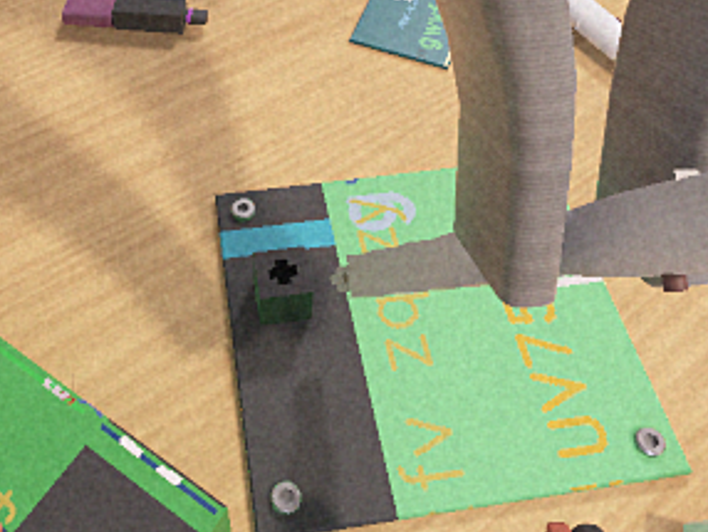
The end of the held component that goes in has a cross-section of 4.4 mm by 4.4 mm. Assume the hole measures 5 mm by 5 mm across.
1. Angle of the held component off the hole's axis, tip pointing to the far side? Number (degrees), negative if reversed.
23

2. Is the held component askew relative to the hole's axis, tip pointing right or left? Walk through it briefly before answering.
Tip at [338, 280]
50 mm back along its center line: [525, 250]
If it were straight, that would be at [367, 84]
The difference has a component of 165.7 px right
At about 8.23 px/mm, that's 165.7 / 8.23 = 20.1 mm
Its upper end leans asin(20.1 / 50) = 24° that way, so its tip points left
=> left

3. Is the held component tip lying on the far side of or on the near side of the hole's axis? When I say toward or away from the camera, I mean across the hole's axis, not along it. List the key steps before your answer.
Tip at [338, 280], hole at [282, 271]
Gap along the axis ≈ 2.0 mm
Pushed straight in, it lands at [338, 285]
Its miss has a component of 8.6 px to the near side
Scale that way ≈ 4.88 px/mm
Offset = 8.6 / 4.88 = 1.8 mm
=> near side

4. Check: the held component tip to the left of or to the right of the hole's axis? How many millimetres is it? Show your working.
Tip at [338, 280], hole at [282, 271]
Gap along the axis ≈ 2.0 mm
Pushed straight in, it lands at [338, 285]
Its miss has a component of 56.2 px right
Scale that way ≈ 5.56 px/mm
Offset = 56.2 / 5.56 = 10.1 mm
=> right, 10.1 mm
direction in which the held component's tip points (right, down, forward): [-0.37, 0.22, 0.90]
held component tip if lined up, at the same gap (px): [283, 266]
